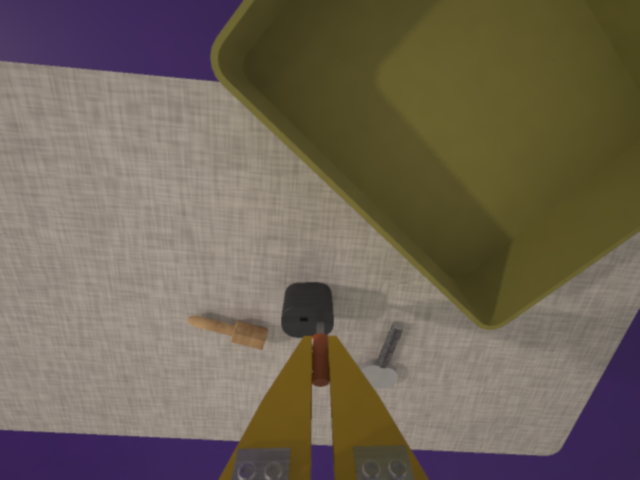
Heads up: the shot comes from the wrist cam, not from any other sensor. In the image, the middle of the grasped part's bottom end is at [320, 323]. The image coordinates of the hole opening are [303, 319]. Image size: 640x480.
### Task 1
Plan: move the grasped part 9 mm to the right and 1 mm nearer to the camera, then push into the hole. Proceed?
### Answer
No. That move goes the wrong way. Move the grasped part 9 mm to the left and 1 mm nearer to the camera. Then guide it straight in.

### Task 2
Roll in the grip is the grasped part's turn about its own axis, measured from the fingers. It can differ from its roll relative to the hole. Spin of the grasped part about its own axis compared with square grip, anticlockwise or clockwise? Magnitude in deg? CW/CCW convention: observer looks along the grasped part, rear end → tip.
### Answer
Unclear from this view: somewhere between 9° clockwise and 31° anticlockwise. I'd look again from closer, or from another side.

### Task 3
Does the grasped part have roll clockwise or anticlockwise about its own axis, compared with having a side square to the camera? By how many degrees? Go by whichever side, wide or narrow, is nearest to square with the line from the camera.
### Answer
Can't tell exactly from this view: probably between 21° clockwise and 19° anticlockwise. I'd look again from closer, or from another side.

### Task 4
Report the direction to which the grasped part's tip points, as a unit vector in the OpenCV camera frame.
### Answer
[0.00, -0.44, 0.90]

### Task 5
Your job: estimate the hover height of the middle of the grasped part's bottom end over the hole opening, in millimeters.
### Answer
3

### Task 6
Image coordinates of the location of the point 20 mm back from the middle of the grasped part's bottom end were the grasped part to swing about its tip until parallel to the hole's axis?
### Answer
[320, 349]

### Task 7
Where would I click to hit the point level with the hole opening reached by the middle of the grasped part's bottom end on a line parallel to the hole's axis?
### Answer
[320, 320]

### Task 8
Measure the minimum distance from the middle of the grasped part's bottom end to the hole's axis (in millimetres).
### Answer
9
